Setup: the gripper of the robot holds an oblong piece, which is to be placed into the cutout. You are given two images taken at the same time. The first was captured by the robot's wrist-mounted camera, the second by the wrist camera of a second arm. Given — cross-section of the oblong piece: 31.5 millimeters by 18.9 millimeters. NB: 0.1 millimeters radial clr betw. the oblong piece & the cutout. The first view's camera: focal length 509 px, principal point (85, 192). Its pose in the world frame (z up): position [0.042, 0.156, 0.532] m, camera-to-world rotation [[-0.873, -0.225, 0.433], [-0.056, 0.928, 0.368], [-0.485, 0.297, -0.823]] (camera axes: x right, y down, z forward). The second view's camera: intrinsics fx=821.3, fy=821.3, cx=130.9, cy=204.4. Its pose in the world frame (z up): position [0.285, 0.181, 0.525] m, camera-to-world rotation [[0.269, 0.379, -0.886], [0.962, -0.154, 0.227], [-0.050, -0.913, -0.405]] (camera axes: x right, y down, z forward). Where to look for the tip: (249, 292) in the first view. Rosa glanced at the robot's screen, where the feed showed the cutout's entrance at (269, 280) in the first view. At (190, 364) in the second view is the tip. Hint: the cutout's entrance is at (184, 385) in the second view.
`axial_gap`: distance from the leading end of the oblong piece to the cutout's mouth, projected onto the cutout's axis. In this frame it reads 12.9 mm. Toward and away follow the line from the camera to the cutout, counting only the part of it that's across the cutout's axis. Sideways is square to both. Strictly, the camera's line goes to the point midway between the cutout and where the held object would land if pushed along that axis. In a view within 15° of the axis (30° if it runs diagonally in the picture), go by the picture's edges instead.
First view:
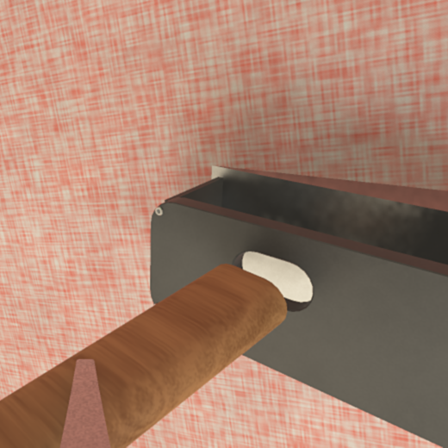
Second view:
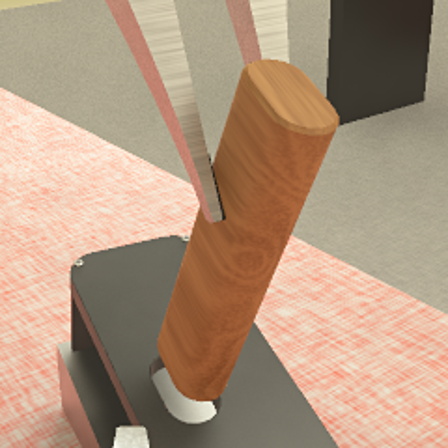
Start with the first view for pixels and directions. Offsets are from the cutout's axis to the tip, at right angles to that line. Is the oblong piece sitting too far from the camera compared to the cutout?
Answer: Yes
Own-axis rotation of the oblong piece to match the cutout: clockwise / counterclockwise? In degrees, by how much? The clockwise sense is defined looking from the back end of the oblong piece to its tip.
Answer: 0 degrees
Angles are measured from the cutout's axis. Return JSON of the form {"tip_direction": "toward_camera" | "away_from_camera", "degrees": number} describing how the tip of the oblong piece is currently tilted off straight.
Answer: {"tip_direction": "toward_camera", "degrees": 8}
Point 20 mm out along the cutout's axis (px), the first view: (243, 301)
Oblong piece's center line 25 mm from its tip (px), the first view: (205, 322)
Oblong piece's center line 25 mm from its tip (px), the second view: (207, 318)
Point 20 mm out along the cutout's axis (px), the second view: (190, 347)
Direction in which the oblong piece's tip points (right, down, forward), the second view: [-0.17, 0.72, 0.67]
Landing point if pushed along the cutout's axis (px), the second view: (186, 388)
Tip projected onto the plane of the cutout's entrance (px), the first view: (265, 279)
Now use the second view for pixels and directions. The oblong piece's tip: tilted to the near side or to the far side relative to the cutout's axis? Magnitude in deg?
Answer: Far side, 3 degrees
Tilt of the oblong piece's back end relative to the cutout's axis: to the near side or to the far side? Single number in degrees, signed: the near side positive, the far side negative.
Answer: +3
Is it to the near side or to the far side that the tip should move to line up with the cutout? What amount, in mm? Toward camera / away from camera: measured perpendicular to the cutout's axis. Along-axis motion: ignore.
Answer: Far side, 1 mm
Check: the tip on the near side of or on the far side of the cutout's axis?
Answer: Near side
